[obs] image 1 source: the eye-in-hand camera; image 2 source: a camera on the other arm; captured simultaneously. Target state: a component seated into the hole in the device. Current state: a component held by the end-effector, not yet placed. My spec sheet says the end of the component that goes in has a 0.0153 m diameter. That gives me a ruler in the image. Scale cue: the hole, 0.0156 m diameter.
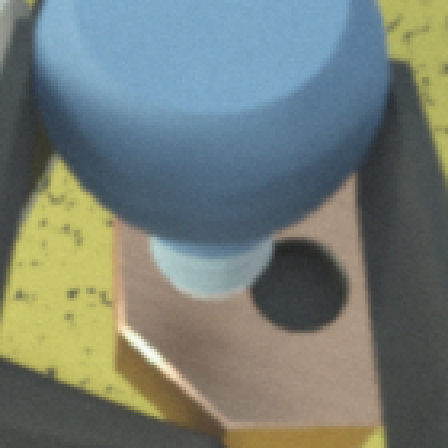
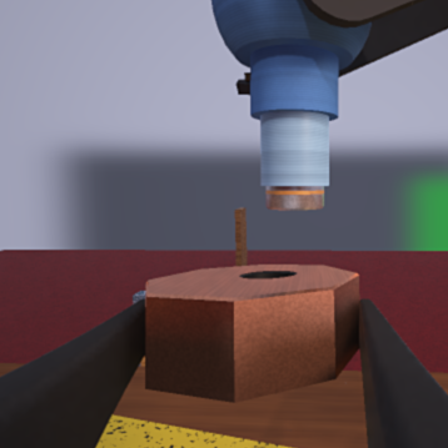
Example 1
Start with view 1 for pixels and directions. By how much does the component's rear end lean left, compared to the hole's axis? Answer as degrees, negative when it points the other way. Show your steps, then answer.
Tip at [212, 254]
50 mm back along its center line: [211, 84]
If it were straight, that would be at [253, 92]
The difference has a component of 42.4 px left
At about 8.27 px/mm, that's 42.4 / 8.27 = 5.1 mm
Its rear end leans asin(5.1 / 50) = 6° that way, so its tip points right
Final answer: +6
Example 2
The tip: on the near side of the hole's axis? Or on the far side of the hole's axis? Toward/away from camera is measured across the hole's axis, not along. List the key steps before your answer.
View 1: tip at [212, 254], hole at [298, 283]
View 2: tip at [295, 208], hole at [268, 274]
Let g be the gap along the axis, d the offset away from view 1's camera, and s the offset to the right in view 1
s ≈ -14.3 mm
In view 1 it looks -0.9 mm out along the axis: 0.4 g + 0.91 d + 0.07 s = -0.9
In view 2 it looks 16.9 mm out along the axis: 0.99 g + 0.01 d + 0.14 s = 16.9
Solving: g = 19.2 mm, d = -8.3 mm
Final answer: near side
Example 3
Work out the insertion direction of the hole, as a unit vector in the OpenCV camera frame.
[-0.09, 0.50, 0.86]
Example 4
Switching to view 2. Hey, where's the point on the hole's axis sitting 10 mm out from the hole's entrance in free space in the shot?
[268, 240]
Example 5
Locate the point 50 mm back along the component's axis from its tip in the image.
[294, 17]
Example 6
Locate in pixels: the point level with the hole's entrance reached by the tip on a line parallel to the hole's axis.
[296, 281]
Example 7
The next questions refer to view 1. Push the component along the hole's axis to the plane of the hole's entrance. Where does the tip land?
[200, 300]
